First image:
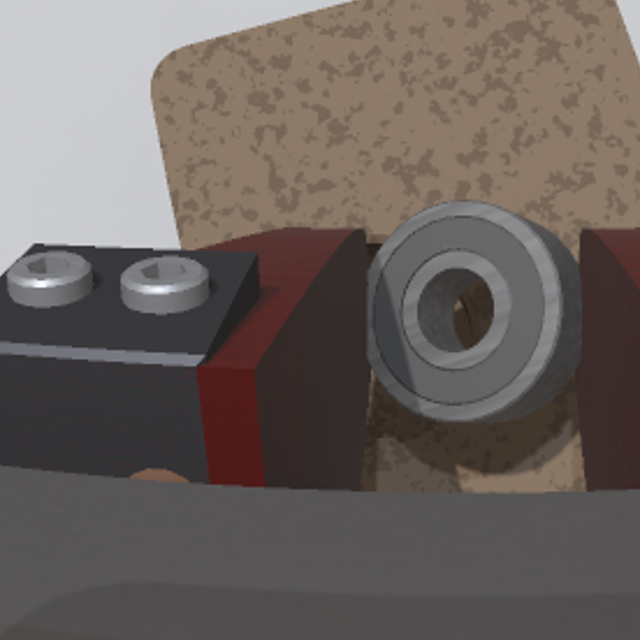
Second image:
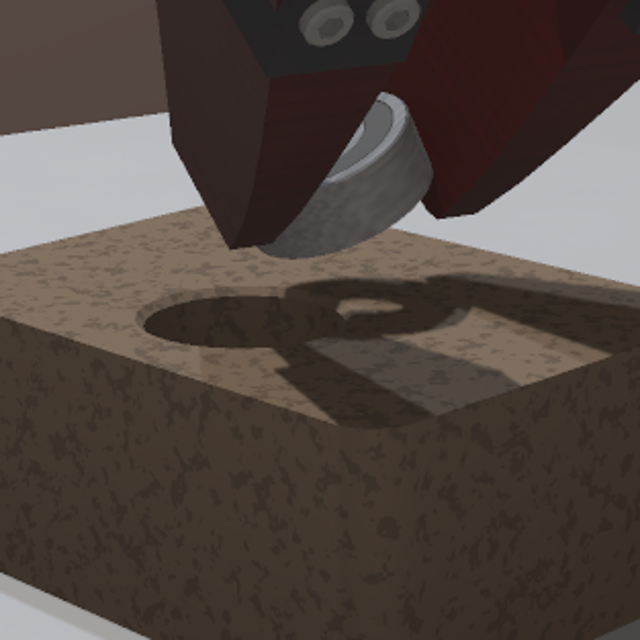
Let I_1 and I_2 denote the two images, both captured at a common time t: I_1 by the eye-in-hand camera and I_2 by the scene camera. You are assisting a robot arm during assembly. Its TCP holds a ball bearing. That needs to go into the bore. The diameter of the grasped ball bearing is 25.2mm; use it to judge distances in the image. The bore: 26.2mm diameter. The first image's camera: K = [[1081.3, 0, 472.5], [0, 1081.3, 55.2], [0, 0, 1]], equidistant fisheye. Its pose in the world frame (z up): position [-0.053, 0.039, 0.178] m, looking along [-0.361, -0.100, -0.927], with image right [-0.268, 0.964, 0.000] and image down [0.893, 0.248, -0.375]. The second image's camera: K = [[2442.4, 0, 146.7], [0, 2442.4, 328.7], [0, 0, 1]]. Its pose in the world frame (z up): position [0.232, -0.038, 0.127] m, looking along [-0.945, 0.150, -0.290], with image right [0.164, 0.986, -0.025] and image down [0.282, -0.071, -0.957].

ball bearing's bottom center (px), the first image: [489, 317]
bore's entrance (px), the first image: [372, 339]
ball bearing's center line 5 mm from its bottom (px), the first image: [471, 313]
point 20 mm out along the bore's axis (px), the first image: [356, 317]
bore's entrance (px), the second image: [244, 315]
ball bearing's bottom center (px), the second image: [341, 202]
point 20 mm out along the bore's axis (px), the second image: [242, 165]
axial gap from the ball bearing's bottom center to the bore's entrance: 13 mm
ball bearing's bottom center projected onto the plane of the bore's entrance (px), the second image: [341, 297]
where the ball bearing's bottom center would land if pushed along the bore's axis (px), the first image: [488, 331]
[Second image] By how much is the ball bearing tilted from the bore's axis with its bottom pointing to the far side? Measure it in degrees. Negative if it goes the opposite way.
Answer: 14
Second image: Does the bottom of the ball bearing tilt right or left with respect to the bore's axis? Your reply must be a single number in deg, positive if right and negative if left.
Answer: 21
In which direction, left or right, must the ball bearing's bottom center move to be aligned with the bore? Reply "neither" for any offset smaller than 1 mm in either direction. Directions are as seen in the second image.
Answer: left
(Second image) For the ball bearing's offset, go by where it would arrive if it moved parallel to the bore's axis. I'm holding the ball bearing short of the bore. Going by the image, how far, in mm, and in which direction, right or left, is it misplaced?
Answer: 13 mm, right
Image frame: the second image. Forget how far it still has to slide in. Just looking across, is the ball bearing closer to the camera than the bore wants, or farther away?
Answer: farther away
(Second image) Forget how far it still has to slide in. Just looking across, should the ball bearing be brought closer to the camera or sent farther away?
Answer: closer
